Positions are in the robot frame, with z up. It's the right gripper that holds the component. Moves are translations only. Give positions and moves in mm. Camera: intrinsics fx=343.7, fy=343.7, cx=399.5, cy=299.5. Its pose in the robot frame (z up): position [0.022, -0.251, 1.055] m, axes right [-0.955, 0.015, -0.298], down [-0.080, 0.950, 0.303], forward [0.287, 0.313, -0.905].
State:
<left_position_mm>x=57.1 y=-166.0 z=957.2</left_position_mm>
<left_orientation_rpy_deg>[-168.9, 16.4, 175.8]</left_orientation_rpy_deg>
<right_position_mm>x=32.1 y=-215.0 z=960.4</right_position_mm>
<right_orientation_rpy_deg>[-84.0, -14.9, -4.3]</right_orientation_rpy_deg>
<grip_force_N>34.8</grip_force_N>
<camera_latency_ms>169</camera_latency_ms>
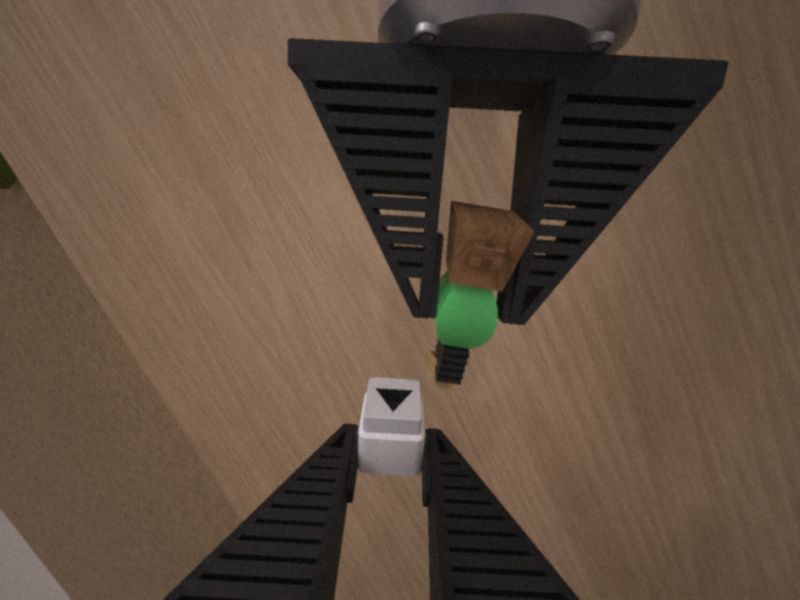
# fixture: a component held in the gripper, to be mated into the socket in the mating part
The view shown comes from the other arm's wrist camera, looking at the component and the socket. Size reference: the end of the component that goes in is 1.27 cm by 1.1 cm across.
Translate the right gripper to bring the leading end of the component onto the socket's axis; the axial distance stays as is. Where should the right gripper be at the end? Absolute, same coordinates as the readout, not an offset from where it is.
x=47.5 y=-216.2 z=964.3
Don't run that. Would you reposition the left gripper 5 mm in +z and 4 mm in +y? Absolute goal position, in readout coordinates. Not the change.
x=57.1 y=-162.0 z=962.2
